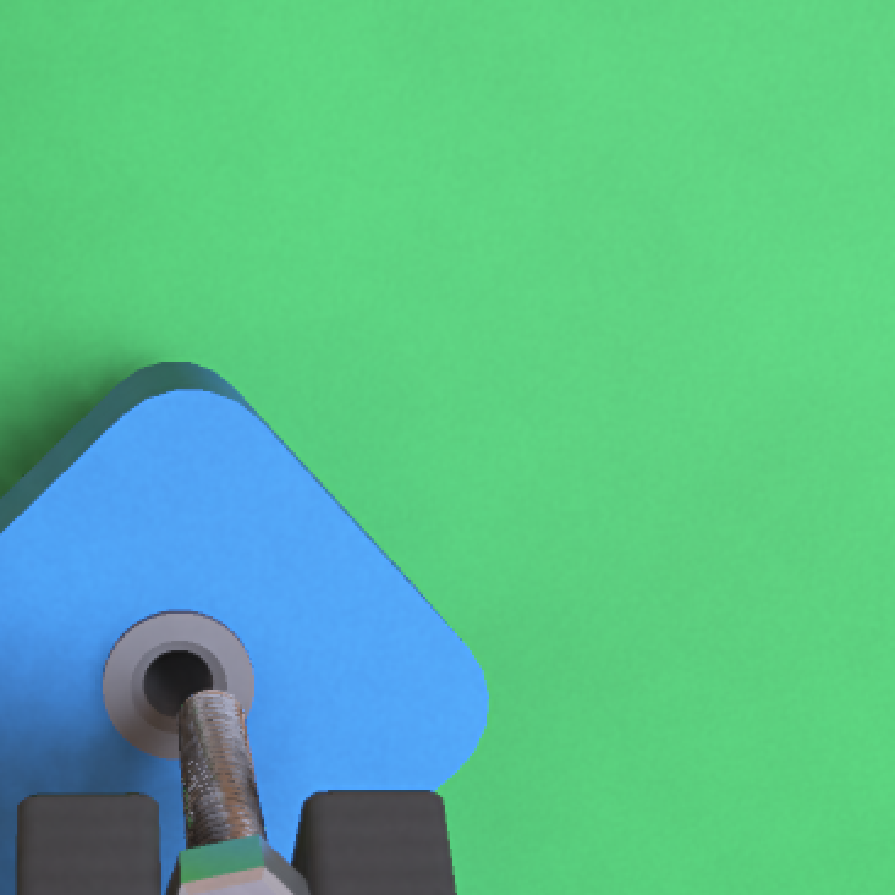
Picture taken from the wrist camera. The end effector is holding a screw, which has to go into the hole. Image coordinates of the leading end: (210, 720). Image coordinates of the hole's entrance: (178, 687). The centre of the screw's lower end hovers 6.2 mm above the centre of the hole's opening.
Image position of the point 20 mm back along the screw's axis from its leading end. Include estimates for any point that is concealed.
(223, 819)

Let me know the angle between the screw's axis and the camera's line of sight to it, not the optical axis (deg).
22.0

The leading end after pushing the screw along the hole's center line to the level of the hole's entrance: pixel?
(206, 700)

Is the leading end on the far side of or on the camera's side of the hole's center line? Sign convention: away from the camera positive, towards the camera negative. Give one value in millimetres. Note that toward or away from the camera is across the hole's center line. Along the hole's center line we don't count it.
2

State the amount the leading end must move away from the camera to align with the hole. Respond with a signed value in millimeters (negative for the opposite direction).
-2

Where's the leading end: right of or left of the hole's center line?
right

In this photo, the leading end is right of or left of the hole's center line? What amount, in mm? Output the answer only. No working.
2 mm right

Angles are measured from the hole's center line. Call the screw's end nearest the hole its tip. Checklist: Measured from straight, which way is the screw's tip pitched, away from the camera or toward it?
The tip is pitched 4.8° toward the camera.

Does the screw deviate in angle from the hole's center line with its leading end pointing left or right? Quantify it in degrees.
1.8° right
